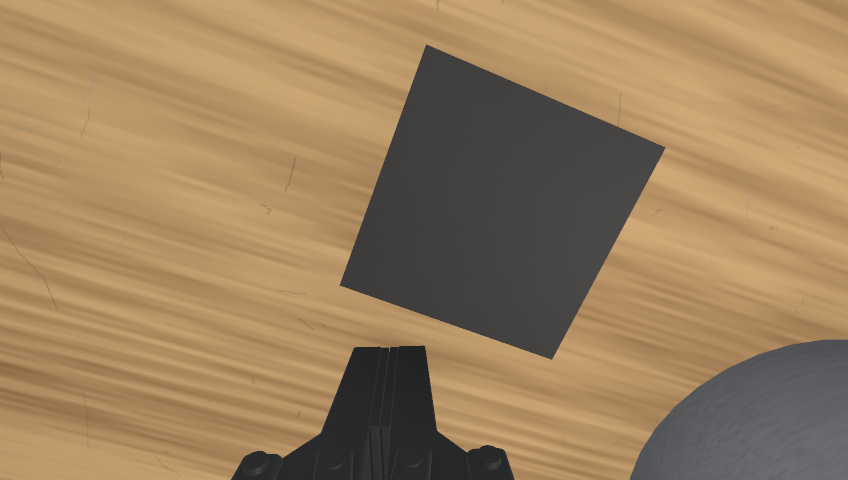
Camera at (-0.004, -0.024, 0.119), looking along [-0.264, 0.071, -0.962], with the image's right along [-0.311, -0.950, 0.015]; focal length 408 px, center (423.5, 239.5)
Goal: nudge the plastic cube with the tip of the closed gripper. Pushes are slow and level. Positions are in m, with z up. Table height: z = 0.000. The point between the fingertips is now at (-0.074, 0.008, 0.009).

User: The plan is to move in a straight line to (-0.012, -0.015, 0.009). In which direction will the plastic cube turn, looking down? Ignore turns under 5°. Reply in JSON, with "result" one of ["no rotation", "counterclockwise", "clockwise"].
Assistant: {"result": "clockwise"}
